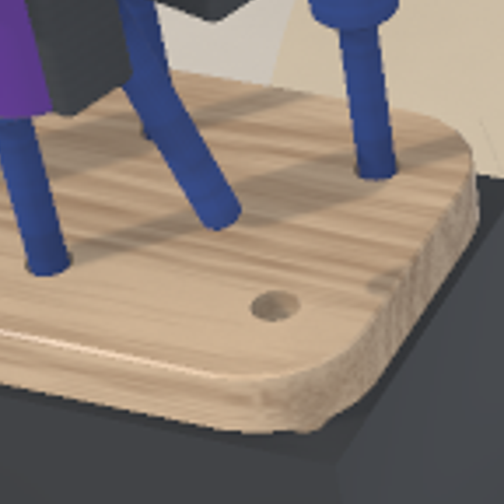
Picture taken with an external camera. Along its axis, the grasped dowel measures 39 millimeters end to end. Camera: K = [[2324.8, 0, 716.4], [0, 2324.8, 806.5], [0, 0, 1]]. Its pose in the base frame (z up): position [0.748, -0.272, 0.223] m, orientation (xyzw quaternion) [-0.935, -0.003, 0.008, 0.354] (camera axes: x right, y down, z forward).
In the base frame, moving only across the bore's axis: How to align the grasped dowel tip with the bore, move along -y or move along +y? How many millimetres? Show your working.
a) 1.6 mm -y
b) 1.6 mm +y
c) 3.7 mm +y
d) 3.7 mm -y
Move right ≈ 3.6 mm, along [0.97, 0.25, 0.00]
Move to the far side ≈ 2.9 mm, along [-0.25, 0.97, 0.00]
y: 3.6 × 0.25 + 2.9 × 0.97 = 3.7 mm
So: c
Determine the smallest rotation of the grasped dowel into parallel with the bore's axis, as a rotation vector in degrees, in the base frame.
[-1, 18, 0]
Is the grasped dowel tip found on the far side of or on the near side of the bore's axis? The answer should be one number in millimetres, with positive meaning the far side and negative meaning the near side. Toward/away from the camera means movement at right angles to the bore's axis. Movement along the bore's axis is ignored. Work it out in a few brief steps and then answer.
Tip at (224, 219), bore at (275, 305)
Gap along the axis ≈ 13.8 mm
Pushed straight in, it lands at (246, 326)
Its miss has a component of 15.6 px to the near side
Scale that way ≈ 5.4 px/mm
Offset = 15.6 / 5.4 = 2.9 mm
So: -2.9
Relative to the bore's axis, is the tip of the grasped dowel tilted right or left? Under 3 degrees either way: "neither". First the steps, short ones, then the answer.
Tip at (224, 219)
10 mm back along its center line: (179, 142)
If it were straight, that would be at (208, 137)
The difference has a component of 29.2 px left
At about 9.85 px/mm, that's 29.2 / 9.85 = 3.0 mm
Its top leans asin(3.0 / 10) = 17° that way, so its tip points right
So: right
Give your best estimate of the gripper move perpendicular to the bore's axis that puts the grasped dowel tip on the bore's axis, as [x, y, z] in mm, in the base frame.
[2.8, 3.7, 0.0]
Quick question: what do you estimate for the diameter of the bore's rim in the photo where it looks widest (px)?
51 px
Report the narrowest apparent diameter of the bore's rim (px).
30 px
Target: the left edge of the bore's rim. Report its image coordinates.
(250, 309)
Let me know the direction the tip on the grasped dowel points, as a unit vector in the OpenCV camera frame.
[0.31, 0.62, 0.72]
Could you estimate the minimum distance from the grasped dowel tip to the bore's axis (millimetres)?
4.6 mm
